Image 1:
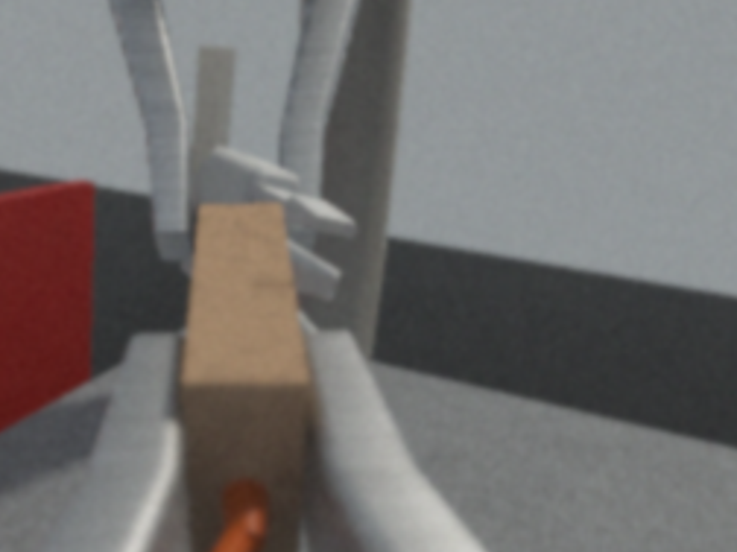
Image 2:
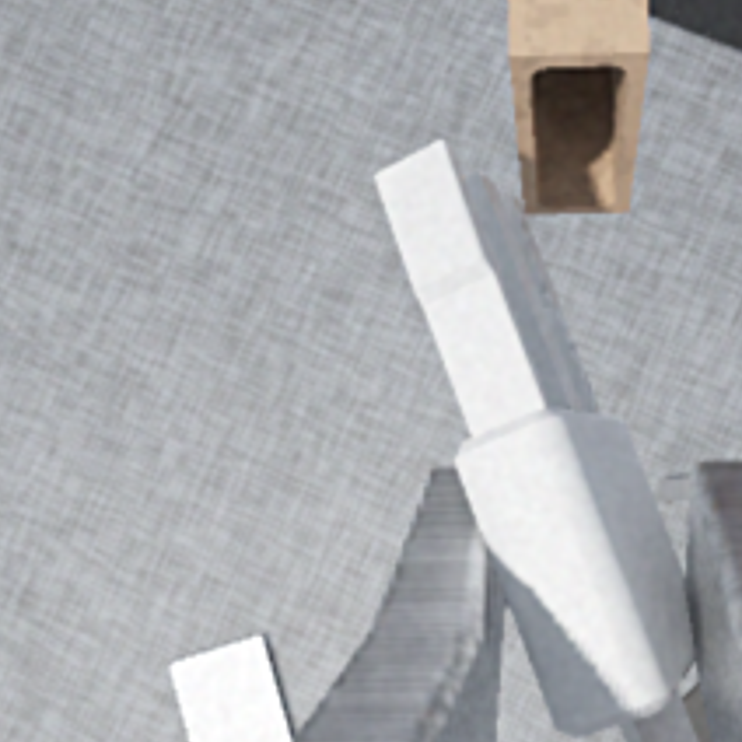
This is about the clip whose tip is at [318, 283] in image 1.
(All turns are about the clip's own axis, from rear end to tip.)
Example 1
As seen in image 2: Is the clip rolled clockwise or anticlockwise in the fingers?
anticlockwise
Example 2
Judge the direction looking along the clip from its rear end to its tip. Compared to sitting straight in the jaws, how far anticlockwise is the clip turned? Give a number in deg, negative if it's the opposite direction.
17
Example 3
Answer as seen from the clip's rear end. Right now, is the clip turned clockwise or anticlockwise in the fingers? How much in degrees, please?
anticlockwise, 17 deg
